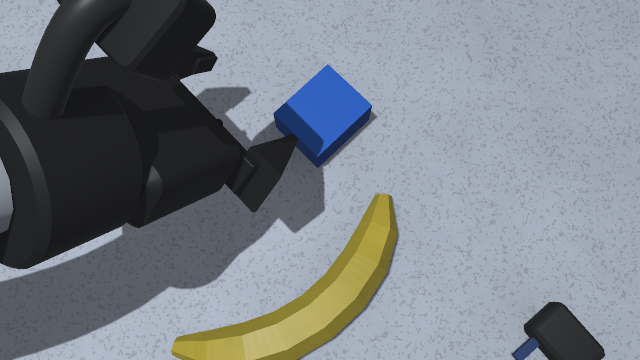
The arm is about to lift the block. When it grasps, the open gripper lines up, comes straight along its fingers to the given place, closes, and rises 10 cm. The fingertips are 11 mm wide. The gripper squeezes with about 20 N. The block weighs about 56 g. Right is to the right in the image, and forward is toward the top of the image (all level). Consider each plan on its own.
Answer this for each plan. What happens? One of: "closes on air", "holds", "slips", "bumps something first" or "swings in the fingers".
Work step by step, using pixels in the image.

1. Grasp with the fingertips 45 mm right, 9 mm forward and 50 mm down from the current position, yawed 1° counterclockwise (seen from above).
Open fingertips: [291, 85] and [359, 150]
Their height above the table: 15 mm
Way in: clear.
The fingers overlap it by 24 mm from their tips.
Width at the pads: 42 mm
Once gripped, the pads press on it head-on.
Weight: about 56 g
Center of mass: [322, 116]
The pads can hold that.
Answer: holds

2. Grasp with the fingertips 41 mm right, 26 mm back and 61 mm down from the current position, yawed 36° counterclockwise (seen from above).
Open fingertips: [271, 160] and [365, 177]
Their height above the table: 4 mm
Way in: a finger hits the banana at [374, 211].
Answer: bumps something first

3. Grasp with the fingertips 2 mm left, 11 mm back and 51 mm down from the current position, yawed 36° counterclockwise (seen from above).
Open fingertips: [209, 136] and [303, 153]
Their height above the table: 13 mm
Way in: a finger hits the block at [310, 151].
Answer: bumps something first

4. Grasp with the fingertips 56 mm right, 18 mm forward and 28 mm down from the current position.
Open fingertips: [306, 59] and [376, 127]
Their height above the table: 36 mm
Way in: clear.
Between the pads: nothing. They close 6 mm to the side of it.
Answer: closes on air

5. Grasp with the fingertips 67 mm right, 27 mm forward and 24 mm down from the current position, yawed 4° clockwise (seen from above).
Open fingertips: [325, 41] and [391, 113]
Their height above the table: 41 mm
Way in: clear.
Between the pads: nothing. They close 12 mm to the side of it.
Answer: closes on air

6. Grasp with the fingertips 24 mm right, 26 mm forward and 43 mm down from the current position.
Open fingertips: [262, 57] and [328, 122]
Their height above the table: 22 mm
Way in: a finger hits the block at [318, 138].
Answer: bumps something first
